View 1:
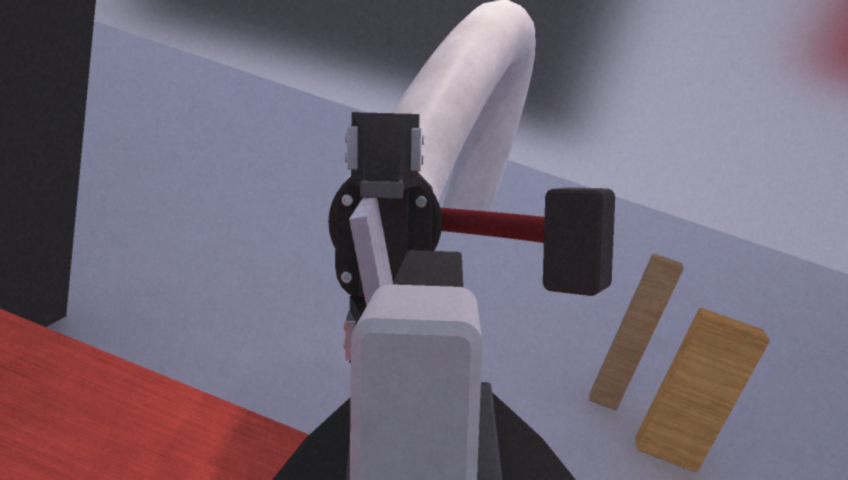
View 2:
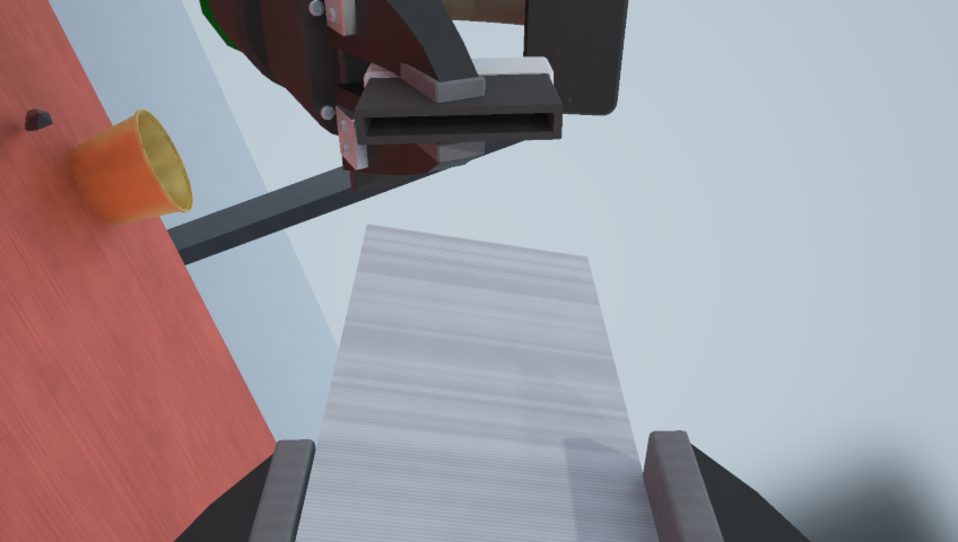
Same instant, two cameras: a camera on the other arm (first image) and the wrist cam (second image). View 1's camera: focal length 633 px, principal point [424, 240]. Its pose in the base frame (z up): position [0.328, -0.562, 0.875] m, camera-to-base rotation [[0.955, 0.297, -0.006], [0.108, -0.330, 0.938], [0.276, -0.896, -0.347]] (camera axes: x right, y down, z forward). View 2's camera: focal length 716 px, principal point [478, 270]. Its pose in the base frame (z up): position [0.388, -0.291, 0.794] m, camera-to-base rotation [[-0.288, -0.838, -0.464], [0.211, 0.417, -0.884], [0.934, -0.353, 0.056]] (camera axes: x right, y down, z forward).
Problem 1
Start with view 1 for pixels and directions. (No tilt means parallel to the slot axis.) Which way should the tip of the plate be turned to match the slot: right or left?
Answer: Left
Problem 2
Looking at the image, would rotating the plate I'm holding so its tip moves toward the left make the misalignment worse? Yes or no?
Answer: No
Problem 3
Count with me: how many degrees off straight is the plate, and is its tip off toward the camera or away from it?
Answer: 2 degrees, toward the camera.
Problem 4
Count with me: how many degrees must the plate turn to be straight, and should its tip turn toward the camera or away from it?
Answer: 2 degrees, away from the camera.
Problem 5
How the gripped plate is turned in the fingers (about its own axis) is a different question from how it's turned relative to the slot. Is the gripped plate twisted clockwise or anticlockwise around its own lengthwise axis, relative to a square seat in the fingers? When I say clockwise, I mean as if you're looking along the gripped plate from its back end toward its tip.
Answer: clockwise
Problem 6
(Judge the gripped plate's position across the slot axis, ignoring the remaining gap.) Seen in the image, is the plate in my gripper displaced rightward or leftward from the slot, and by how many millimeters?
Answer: Leftward, 14.9 mm
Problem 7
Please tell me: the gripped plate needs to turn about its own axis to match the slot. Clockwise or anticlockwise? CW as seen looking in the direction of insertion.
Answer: anticlockwise
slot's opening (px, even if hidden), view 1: [430, 399]
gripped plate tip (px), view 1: [376, 315]
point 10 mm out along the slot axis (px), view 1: [432, 378]
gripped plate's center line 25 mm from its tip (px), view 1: [379, 291]
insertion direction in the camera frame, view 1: [-0.05, 0.15, -0.99]
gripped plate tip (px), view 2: [477, 248]
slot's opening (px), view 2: [459, 124]
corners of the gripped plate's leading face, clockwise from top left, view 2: [367, 223], [587, 256], [582, 271], [365, 239]
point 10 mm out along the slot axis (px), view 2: [459, 137]
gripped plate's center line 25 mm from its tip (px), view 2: [479, 320]
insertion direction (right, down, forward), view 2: [-0.02, -0.48, 0.88]
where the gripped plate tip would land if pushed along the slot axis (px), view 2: [474, 178]
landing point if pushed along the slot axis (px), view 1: [347, 377]
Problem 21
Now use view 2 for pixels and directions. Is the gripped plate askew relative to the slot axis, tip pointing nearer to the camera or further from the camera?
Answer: nearer
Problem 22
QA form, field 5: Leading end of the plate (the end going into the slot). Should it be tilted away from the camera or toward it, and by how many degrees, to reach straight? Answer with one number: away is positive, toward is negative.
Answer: 6°
